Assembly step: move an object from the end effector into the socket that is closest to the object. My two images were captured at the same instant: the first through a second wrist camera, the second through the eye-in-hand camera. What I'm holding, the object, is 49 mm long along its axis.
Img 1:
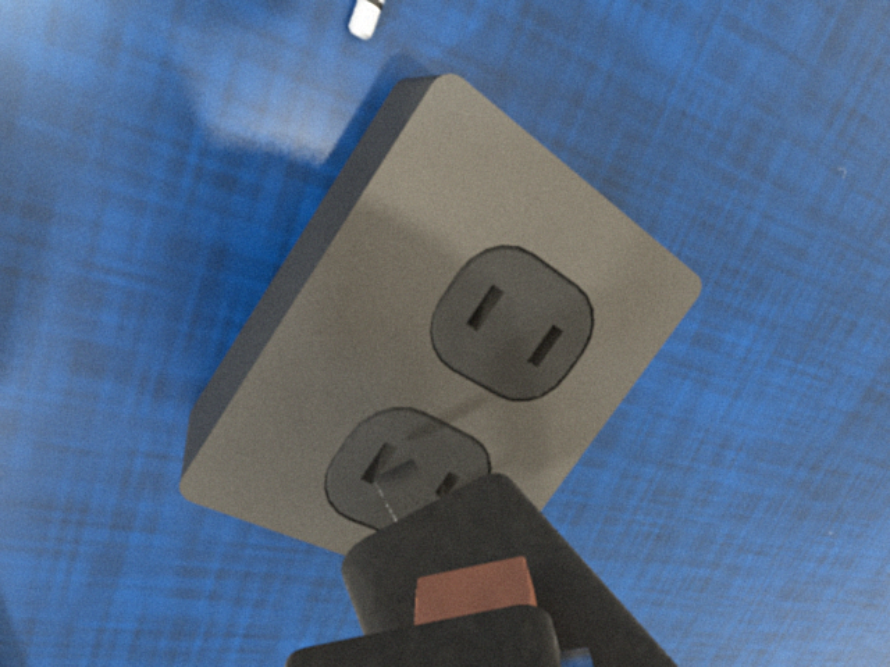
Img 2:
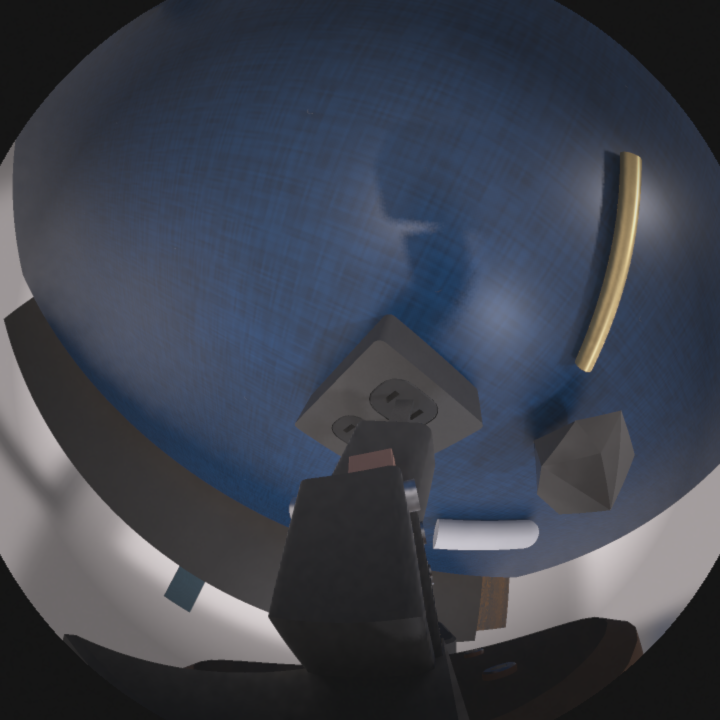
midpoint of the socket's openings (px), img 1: (411, 478)
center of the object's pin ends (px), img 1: (405, 501)
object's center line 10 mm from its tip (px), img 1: (430, 543)
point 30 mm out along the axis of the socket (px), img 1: (478, 622)
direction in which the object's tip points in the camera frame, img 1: [-0.40, -0.35, 0.85]
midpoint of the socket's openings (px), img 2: (403, 406)
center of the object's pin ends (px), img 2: (407, 413)
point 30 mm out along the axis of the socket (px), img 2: (390, 473)
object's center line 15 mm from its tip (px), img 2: (398, 444)
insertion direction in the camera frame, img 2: [0.25, -0.56, 0.79]
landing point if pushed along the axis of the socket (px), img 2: (409, 405)
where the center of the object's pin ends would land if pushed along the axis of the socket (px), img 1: (398, 485)

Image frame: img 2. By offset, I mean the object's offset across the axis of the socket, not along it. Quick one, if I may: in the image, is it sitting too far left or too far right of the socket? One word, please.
right

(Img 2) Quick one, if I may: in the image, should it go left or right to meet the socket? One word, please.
left

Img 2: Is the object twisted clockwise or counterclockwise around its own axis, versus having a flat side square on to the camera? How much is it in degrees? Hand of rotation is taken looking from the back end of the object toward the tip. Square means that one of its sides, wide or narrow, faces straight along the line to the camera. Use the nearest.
20° counterclockwise

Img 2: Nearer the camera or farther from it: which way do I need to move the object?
Farther from it.

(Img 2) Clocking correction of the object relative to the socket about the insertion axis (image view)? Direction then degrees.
CCW 38 deg

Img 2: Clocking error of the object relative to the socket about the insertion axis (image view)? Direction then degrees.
CW 38 deg

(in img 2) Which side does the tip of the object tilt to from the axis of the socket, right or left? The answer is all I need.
right
